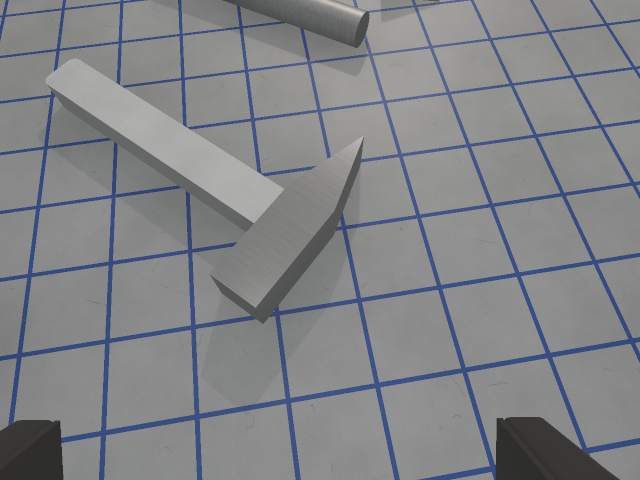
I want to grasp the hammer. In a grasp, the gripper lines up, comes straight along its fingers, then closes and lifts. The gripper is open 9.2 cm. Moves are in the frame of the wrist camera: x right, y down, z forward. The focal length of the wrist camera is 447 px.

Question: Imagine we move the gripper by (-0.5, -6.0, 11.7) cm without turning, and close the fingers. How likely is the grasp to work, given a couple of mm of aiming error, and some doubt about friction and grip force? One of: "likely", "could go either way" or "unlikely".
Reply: unlikely

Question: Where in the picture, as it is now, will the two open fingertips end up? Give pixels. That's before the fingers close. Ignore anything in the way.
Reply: (193, 219) and (387, 217)

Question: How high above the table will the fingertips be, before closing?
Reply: 1.7 cm

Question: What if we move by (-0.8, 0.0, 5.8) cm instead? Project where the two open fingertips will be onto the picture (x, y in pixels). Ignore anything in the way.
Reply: (138, 385) and (405, 383)

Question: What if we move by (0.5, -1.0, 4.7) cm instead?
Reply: (163, 365) and (451, 363)
